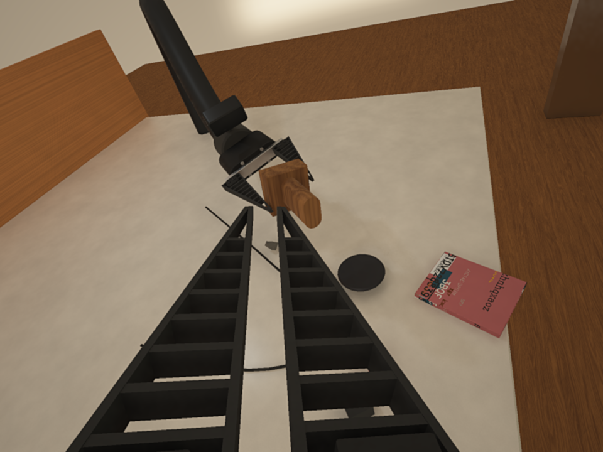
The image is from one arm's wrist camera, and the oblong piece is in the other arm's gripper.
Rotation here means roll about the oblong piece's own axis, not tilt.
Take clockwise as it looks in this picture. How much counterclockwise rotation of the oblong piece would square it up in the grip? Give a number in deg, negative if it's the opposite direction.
+21

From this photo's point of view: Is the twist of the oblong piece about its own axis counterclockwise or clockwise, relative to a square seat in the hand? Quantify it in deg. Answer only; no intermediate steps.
21 degrees clockwise

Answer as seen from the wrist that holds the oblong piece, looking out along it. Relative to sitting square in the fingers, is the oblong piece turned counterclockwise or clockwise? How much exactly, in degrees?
21 degrees counterclockwise

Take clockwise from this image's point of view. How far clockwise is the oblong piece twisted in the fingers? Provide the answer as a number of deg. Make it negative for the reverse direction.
+21
